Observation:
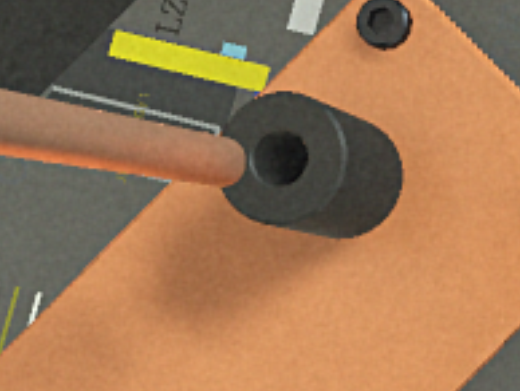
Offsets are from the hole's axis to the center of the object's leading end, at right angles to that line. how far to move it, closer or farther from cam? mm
closer, 1.8 mm

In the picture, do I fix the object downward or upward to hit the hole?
Fix it upward in the picture.

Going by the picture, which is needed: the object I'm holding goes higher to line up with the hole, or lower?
higher

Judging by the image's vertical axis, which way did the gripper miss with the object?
Down

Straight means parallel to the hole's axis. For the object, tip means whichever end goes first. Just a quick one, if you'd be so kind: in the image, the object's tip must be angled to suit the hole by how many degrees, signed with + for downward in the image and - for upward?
+3.0°

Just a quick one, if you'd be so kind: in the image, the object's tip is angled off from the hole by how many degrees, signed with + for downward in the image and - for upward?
-3.0°

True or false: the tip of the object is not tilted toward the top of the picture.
False
